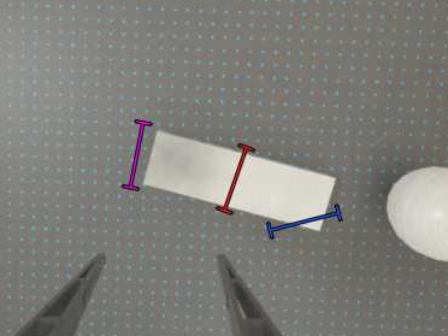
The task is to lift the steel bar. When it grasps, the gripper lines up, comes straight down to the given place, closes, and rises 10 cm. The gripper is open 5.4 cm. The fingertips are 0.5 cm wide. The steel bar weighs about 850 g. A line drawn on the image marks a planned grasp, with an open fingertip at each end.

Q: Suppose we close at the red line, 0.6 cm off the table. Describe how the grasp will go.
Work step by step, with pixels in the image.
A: Open fingertips: [224, 210] and [246, 147]
Way in: clear.
The fingers overlap it by 1.2 cm from their tips.
Width at the pads: 4.2 cm
Once gripped, the pads press on it head-on.
Weight: about 850 g
Center of mass: [236, 178], 0.0 cm horizontally from the middle of where it's gripped
The pads can hold that.
Answer: It's held firmly, and lifts cleanly.
